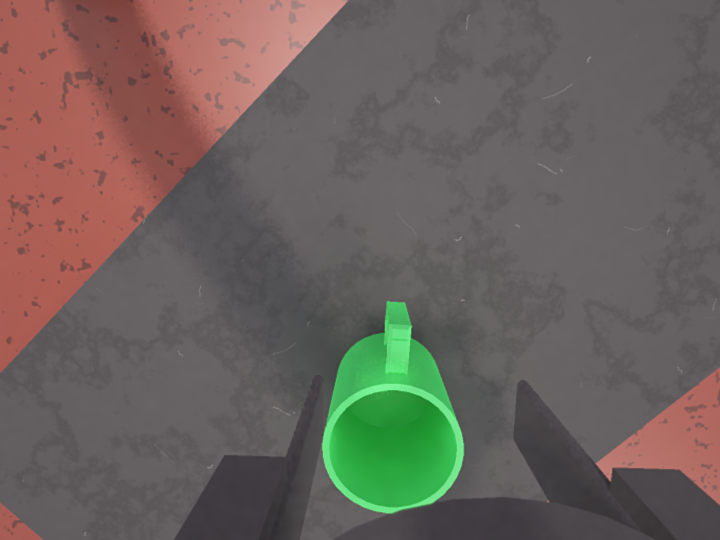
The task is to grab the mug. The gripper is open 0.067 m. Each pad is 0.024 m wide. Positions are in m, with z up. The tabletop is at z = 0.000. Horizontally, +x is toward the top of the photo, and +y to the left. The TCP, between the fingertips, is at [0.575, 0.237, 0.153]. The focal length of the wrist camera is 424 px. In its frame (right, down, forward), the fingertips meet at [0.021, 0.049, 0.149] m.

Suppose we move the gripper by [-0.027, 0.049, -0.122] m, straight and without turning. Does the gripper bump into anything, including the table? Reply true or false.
true

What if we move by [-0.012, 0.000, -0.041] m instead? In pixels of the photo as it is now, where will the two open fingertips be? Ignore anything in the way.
[335, 388] and [483, 392]

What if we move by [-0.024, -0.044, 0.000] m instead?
[446, 471] and [636, 478]

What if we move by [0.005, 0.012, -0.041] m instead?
[307, 351] and [458, 354]

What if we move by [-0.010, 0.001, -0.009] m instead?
[323, 419] and [502, 424]

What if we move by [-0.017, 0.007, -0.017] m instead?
[313, 425] and [481, 430]

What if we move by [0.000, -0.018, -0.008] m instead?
[374, 396] and [557, 401]

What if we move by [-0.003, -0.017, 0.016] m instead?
[372, 440] and [586, 447]
